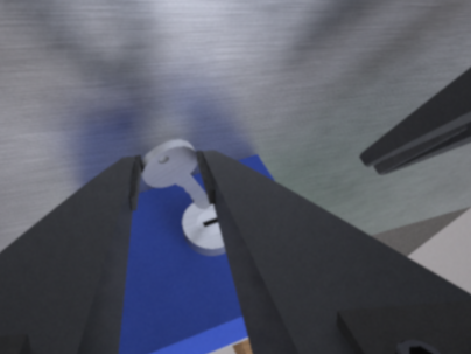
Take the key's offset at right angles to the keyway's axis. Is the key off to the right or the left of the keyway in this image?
The left
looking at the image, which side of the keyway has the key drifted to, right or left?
left
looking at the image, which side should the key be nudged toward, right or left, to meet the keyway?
right
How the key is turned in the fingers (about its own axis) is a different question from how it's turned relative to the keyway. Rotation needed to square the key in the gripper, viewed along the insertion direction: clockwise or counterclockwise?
Clockwise
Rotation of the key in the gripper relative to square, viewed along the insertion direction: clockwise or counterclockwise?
Counterclockwise
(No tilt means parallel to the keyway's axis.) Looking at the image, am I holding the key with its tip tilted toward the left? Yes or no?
No
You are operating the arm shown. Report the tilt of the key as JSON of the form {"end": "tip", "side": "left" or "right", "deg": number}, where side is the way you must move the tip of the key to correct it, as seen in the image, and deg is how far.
{"end": "tip", "side": "left", "deg": 19}
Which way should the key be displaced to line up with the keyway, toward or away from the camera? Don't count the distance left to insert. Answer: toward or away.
toward
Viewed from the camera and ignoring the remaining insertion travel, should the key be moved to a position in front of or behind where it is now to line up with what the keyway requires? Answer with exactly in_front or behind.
in_front
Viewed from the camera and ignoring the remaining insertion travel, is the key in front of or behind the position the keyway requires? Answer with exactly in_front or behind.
behind
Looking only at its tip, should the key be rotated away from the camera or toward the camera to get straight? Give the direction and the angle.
Toward the camera, 10°
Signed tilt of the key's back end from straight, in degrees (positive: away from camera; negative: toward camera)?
-10°
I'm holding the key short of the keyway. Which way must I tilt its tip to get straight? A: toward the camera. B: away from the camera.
A
